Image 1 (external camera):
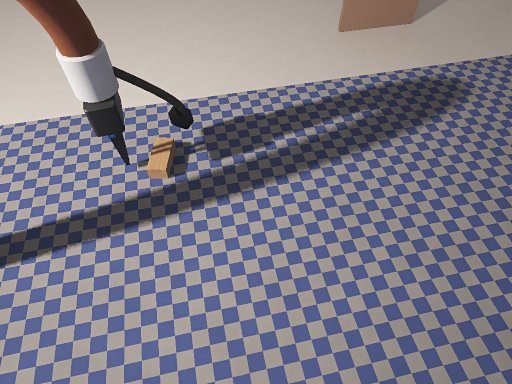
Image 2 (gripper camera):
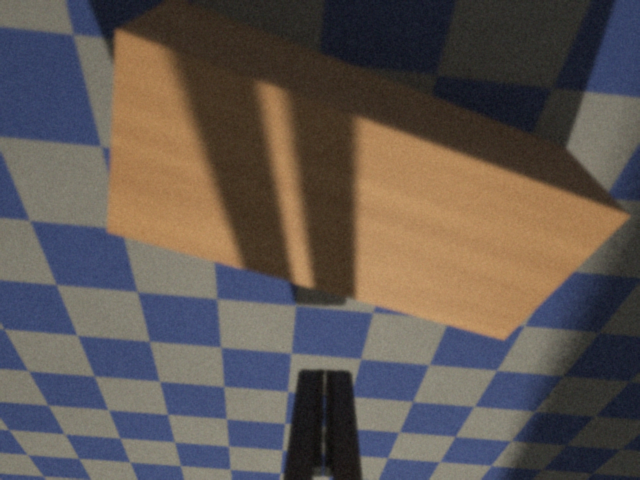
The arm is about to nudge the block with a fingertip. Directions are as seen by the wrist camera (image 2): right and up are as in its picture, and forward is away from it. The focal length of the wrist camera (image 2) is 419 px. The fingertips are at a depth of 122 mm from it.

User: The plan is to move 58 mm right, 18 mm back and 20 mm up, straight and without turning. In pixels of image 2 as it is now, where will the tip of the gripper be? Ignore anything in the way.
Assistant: [557, 318]

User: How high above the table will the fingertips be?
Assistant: 14 mm

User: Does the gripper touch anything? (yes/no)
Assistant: no

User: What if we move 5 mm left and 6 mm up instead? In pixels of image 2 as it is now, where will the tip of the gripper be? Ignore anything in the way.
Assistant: [307, 354]

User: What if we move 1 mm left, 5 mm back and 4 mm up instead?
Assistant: [323, 367]

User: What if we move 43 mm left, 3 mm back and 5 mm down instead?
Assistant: [173, 397]

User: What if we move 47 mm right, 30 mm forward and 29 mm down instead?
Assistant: [453, 429]
